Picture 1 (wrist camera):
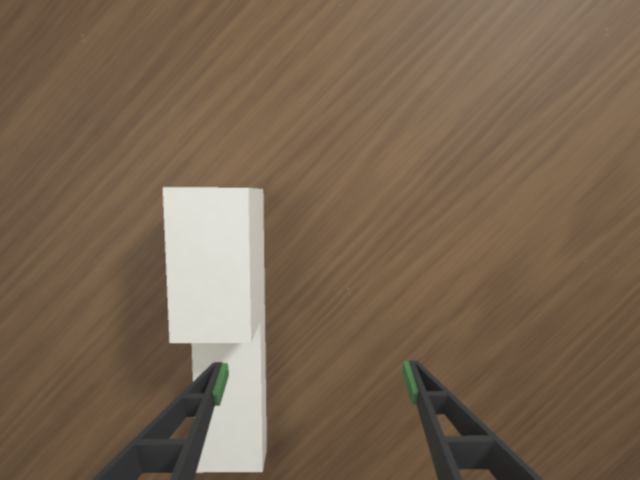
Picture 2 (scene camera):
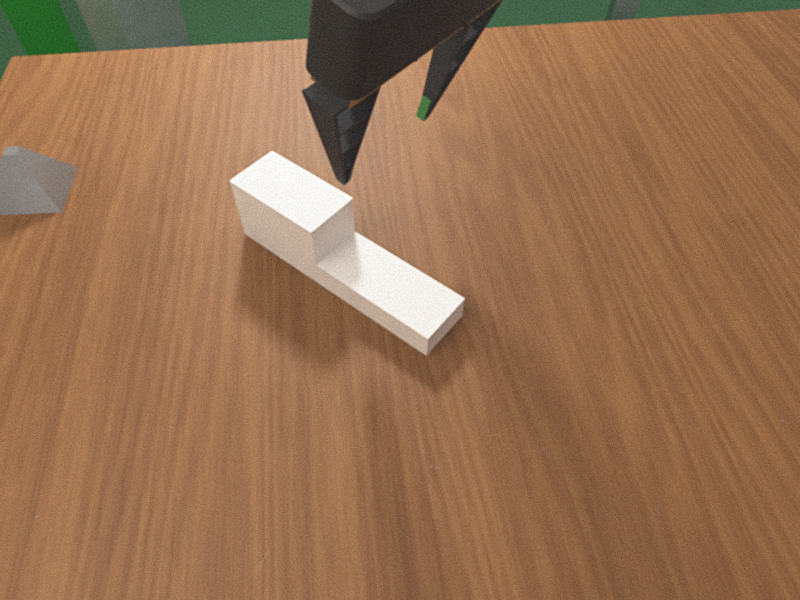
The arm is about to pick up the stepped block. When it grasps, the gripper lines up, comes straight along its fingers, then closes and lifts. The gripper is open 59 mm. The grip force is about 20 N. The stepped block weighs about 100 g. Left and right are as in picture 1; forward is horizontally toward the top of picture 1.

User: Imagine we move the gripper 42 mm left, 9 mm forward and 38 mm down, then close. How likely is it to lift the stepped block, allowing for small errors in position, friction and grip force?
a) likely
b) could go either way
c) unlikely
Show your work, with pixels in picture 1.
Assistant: Open fingertips: (151, 308) and (287, 308)
Their height above the table: 21 mm
Way in: clear.
The fingers overlap it by 21 mm from their tips.
Width at the pads: 30 mm
Once gripped, the pads press on it head-on.
Weight: about 100 g
Center of mass: (224, 304)
The pads can hold that.
Answer: a
